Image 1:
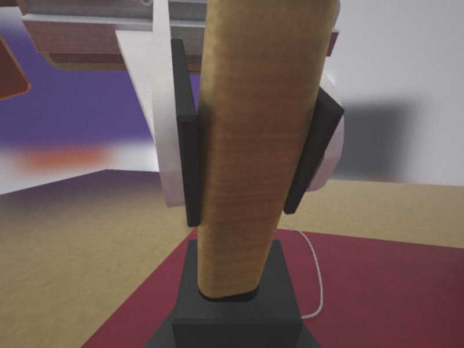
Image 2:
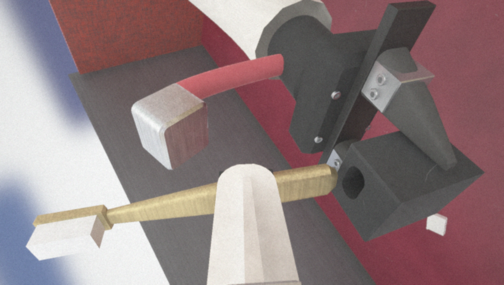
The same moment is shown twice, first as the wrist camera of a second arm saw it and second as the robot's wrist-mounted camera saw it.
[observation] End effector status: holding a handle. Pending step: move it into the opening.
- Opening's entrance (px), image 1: (228, 285)
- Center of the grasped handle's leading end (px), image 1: (228, 286)
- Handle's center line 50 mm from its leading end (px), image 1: (257, 102)
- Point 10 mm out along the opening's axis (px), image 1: (228, 261)
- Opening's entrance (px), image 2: (352, 183)
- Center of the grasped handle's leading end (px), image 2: (334, 177)
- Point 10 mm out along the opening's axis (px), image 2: (333, 189)
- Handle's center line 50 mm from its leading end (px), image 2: (223, 197)
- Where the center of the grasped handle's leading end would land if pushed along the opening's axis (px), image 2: (346, 174)
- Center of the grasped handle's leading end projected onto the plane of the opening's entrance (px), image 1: (227, 301)

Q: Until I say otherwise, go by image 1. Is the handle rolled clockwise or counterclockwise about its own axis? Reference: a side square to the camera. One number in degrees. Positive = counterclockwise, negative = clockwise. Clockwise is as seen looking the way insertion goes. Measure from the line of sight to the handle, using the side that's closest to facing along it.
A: 21

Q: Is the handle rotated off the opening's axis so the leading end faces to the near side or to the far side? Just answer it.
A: Far side

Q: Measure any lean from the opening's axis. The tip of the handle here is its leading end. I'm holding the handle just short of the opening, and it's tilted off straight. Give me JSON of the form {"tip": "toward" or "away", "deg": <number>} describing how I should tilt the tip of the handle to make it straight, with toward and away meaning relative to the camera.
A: {"tip": "toward", "deg": 9}

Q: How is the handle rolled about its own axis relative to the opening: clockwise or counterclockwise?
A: Counterclockwise

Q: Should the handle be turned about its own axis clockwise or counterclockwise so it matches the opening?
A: Clockwise

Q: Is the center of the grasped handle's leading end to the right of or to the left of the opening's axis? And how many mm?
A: Left, 0.2 mm

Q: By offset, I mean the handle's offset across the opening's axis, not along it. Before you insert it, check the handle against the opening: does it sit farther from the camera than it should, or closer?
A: Closer

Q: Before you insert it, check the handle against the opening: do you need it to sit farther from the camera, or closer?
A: Farther
